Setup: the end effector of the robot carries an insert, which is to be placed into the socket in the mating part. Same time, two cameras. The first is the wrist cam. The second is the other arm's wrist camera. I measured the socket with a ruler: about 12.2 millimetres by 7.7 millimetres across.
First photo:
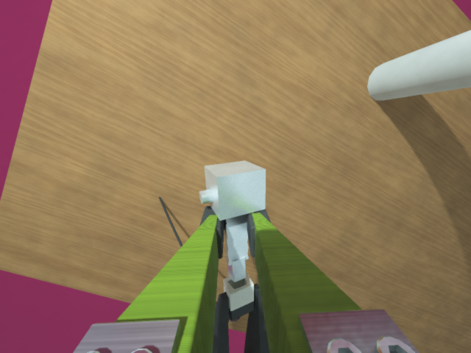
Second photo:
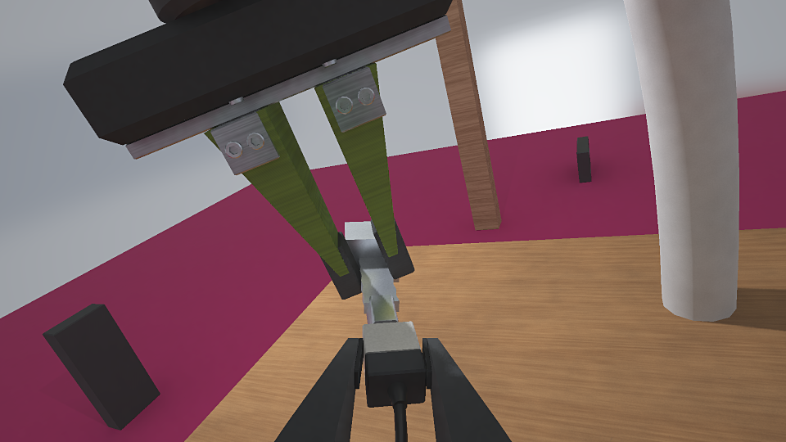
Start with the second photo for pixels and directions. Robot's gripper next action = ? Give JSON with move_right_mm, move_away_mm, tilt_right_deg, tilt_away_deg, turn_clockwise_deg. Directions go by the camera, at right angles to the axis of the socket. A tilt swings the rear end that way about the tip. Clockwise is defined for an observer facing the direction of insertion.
{"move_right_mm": 0.1, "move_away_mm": 0.1, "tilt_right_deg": 0, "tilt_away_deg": 0, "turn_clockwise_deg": 0}
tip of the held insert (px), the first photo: [237, 275]
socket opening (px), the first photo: [238, 281]
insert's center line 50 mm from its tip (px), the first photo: [234, 208]
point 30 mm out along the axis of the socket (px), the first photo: [236, 244]
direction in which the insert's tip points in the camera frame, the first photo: [0.04, 0.95, 0.31]
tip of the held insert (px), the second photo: [385, 328]
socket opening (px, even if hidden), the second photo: [387, 337]
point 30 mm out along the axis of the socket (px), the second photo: [379, 292]
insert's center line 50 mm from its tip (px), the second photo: [373, 263]
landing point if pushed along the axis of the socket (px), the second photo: [387, 337]
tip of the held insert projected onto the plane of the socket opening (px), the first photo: [238, 281]
